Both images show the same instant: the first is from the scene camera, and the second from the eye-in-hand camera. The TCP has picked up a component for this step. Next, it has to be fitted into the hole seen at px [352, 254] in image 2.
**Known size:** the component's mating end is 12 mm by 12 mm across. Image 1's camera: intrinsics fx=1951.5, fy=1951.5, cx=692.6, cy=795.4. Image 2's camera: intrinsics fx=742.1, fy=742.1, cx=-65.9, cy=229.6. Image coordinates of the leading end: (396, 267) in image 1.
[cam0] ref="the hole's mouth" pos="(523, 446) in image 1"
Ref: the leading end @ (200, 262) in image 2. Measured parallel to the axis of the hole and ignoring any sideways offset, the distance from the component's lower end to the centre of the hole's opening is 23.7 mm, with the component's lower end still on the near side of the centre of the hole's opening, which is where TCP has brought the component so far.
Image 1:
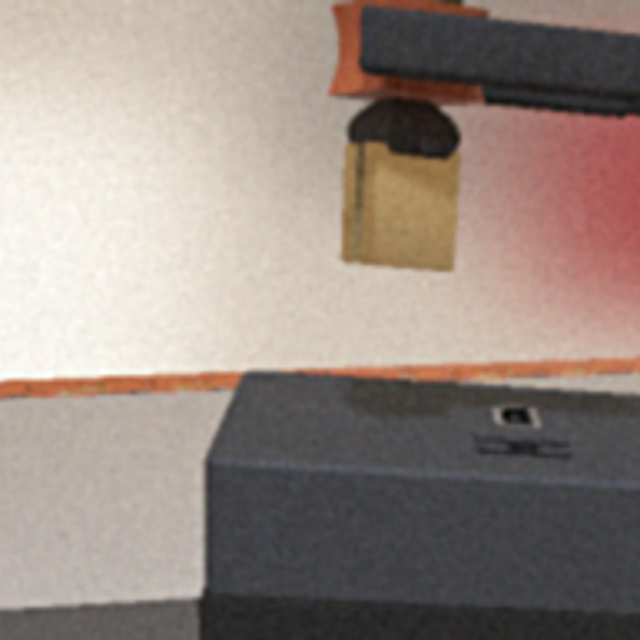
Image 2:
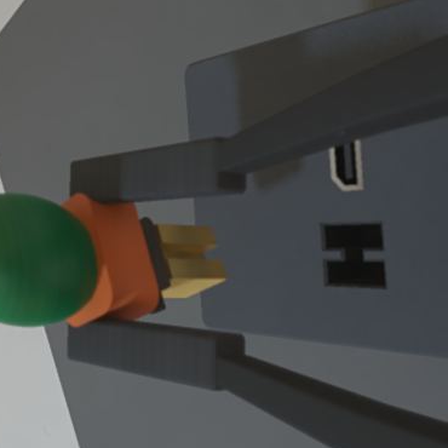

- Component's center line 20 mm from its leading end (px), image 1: (403, 115)
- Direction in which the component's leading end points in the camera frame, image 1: [-0.09, 0.96, 0.26]
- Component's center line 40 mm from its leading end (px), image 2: (50, 259)
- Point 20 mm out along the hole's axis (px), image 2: (287, 263)
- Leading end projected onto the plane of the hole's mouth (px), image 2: (275, 252)
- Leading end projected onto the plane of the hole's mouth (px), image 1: (391, 437)
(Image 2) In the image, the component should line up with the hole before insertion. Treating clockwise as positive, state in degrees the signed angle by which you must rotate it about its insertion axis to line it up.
+22°
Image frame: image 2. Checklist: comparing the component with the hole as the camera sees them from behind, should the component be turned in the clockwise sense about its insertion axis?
Yes
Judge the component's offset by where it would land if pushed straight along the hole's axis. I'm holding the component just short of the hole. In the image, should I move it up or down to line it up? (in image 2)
down
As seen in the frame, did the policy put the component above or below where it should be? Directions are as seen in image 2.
Above
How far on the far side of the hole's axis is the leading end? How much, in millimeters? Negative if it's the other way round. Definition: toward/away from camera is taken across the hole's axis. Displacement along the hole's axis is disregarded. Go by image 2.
+18.7
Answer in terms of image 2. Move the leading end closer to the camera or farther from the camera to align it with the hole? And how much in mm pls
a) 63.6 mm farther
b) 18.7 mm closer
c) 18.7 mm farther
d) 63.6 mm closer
b
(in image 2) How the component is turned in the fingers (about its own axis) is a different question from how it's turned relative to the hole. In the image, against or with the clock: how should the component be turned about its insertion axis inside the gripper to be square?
with the clock
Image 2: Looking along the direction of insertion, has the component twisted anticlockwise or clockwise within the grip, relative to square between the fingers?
anticlockwise
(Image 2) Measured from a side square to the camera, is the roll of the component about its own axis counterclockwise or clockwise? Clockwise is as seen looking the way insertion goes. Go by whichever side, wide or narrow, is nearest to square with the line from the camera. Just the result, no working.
Counterclockwise
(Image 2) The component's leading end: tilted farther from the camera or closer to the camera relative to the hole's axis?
Farther
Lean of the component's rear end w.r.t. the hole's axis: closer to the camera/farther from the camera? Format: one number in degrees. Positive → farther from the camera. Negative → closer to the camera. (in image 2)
-2
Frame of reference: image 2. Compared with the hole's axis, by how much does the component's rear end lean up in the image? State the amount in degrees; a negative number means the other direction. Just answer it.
+6
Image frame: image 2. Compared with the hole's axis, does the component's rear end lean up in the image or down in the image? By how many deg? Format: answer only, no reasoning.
Up, 6°
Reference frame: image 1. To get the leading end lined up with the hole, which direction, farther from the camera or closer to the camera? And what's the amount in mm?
Farther, 0.3 mm
